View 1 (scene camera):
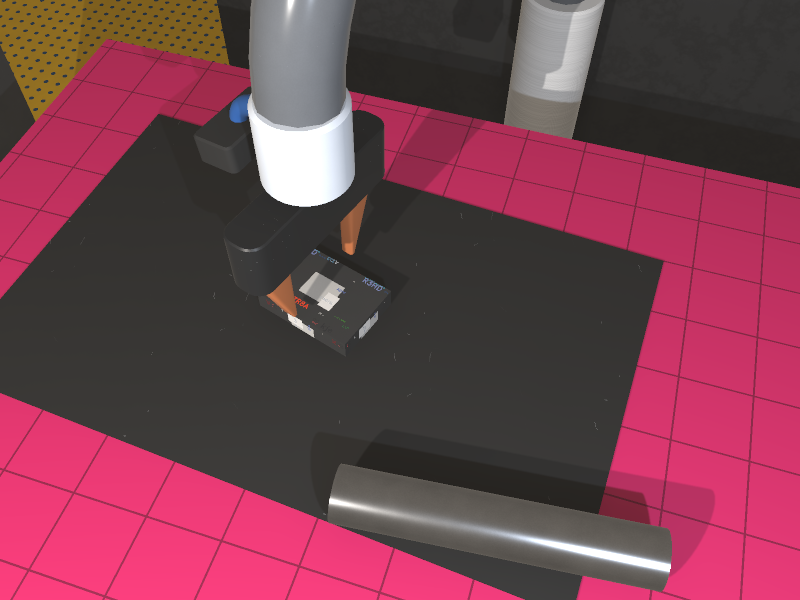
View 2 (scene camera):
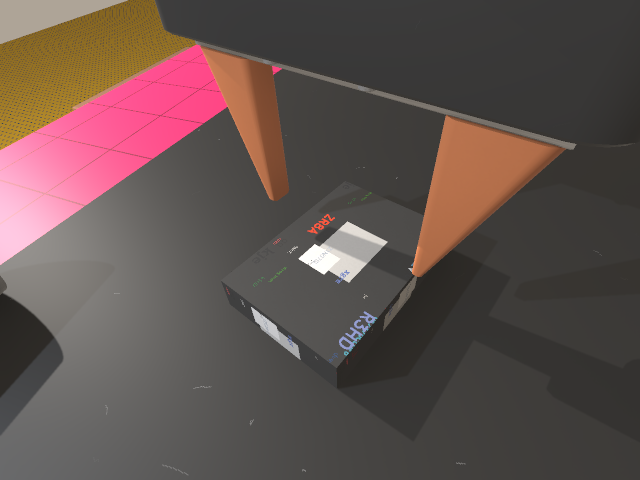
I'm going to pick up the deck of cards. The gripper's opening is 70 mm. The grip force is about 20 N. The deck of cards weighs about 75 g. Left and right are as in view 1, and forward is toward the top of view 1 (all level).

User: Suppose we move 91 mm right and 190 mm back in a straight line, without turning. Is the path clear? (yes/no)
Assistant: no
